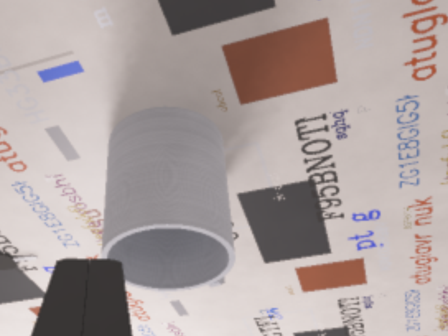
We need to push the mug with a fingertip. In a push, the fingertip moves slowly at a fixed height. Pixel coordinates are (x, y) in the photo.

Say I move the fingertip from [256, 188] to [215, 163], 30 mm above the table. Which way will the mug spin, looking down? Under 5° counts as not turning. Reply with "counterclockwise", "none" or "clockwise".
counterclockwise
